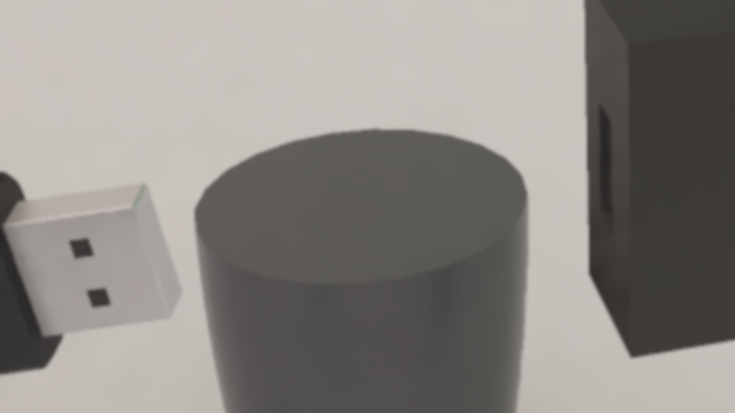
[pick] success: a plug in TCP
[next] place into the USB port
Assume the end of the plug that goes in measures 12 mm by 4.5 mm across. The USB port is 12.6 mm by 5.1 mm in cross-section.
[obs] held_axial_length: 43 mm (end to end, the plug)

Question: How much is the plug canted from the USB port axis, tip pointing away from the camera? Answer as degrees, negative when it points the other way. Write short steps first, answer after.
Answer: If it were straight, the plug would be seen about 89° from end-on
It's seen about 110° from end-on
Its tail end leans 110 - 89 = 21° away from the camera, so its tip points towards the camera
Final answer: -21
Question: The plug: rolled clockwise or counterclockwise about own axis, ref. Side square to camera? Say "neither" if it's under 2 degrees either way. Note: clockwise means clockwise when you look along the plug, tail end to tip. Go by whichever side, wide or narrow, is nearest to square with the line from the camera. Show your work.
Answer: Across its tip, its midline runs from [140, 193] to [177, 305]
Square to the camera, that would run from [151, 184] to [167, 316]
So it's rolled about 29° clockwise
Final answer: Clockwise
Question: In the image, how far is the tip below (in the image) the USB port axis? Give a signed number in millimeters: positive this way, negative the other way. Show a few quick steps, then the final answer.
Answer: Tip at [159, 250], USB port at [606, 169]
Gap along the axis ≈ 42.2 mm
Pushed straight in, it lands at [615, 184]
Its miss has a component of 16.9 px down in the image
Scale that way ≈ 10.24 px/mm
Offset = 16.9 / 10.24 = 1.7 mm
Final answer: 1.7
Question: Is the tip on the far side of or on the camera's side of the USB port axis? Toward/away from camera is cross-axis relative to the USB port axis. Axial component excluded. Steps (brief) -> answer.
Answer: Tip at [159, 250], USB port at [606, 169]
Gap along the axis ≈ 42.2 mm
Pushed straight in, it lands at [615, 184]
Its miss has a component of 7.2 px towards the camera
Scale that way ≈ 2.22 px/mm
Offset = 7.2 / 2.22 = 3.2 mm
Final answer: Camera's side
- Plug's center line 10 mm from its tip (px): [50, 266]
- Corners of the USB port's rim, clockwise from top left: [598, 100], [611, 122], [613, 237], [600, 213]
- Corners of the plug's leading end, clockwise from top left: [147, 181], [184, 292], [171, 319], [133, 206]
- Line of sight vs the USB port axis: 78 degrees
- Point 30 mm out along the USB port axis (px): [293, 213]
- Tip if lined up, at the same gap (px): [156, 232]
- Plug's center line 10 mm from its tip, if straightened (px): [41, 267]
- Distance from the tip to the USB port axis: 3.7 mm
